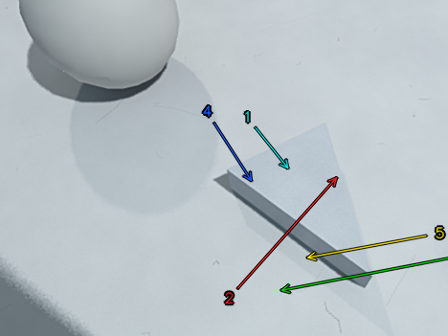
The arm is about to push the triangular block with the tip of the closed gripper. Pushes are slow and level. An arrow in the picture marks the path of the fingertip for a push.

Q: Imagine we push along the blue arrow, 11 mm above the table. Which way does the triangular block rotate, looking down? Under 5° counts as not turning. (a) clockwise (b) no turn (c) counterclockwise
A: c
